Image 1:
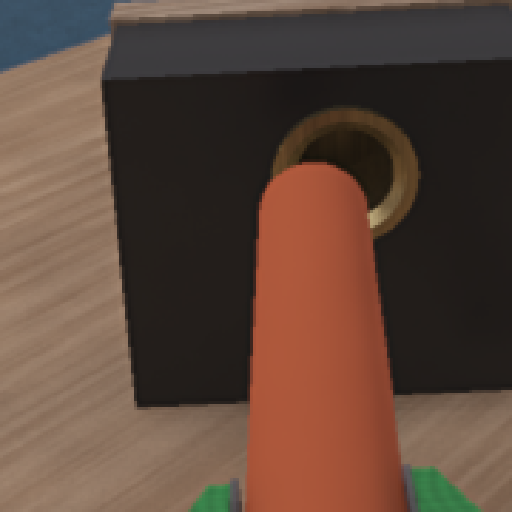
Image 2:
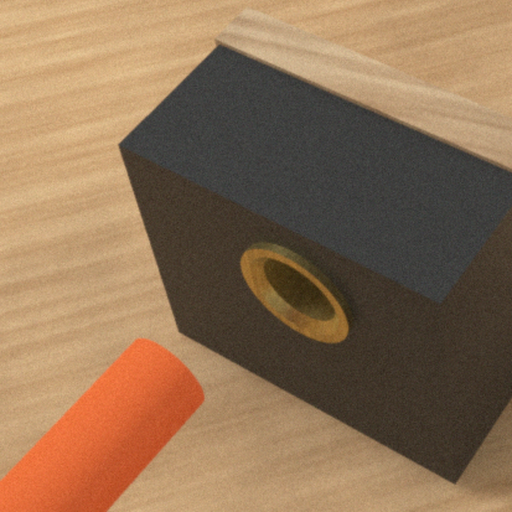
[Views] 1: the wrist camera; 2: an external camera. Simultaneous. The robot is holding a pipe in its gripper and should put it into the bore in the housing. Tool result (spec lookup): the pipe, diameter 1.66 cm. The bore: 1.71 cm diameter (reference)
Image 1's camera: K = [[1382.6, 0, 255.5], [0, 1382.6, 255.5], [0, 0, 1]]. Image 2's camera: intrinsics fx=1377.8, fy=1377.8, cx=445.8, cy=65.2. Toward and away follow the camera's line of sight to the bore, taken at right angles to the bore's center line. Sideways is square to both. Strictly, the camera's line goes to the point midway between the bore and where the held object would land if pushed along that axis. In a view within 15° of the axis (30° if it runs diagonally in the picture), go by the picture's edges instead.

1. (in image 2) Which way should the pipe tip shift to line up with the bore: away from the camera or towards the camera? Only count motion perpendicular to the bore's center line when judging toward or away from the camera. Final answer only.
Away

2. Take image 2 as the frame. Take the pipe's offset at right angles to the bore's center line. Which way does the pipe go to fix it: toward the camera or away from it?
Away from the camera, 2.4 mm.

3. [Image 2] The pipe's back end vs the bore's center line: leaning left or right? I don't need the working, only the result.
Left

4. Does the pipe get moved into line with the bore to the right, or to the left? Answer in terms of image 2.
right

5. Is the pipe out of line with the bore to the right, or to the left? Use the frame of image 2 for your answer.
left
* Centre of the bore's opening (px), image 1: (345, 179)
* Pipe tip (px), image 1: (313, 213)
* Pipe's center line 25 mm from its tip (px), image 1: (316, 285)
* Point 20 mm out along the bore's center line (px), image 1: (354, 227)
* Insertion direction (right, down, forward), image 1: [-0.01, -0.44, 0.90]
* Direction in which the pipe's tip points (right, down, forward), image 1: [0.02, -0.42, 0.91]
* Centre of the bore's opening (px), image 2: (293, 296)
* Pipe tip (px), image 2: (168, 371)
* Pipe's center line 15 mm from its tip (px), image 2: (110, 434)
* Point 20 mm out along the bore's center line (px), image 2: (229, 375)
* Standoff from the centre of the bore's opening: 27.6 mm
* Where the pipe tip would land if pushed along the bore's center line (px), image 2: (261, 262)
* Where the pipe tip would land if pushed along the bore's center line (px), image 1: (305, 146)
